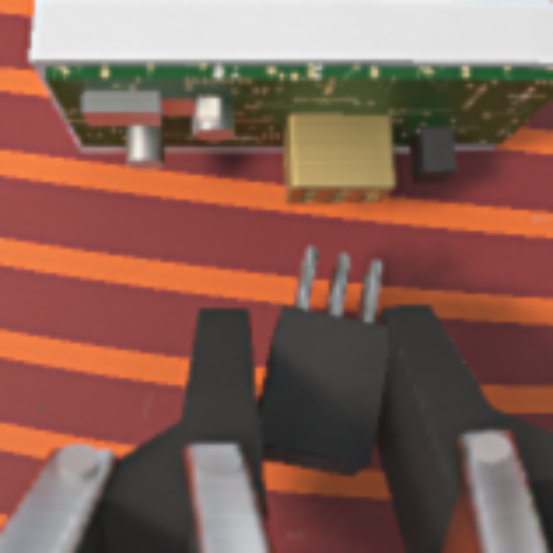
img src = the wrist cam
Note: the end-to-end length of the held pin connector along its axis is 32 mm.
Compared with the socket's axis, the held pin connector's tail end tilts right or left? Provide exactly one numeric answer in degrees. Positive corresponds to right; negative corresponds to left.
-10

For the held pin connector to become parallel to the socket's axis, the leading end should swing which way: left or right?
Left

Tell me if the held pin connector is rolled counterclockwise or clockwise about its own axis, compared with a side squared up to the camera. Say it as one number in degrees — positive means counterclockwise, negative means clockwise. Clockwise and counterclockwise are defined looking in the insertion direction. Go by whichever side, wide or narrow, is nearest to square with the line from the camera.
-7

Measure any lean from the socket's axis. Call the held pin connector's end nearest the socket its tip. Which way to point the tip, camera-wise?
Toward the camera.

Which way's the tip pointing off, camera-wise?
Away from the camera.

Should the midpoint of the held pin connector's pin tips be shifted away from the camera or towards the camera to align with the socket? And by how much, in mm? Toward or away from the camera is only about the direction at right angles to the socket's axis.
Can't tell exactly from this view: somewhere between 9.0 mm towards and 2.0 mm away. A closer look or another angle would help.
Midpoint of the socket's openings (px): (339, 196)
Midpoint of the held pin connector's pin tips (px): (341, 263)
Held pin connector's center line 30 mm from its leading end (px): (308, 450)
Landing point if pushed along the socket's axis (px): (339, 196)
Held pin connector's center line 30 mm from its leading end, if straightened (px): (345, 455)
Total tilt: 20°
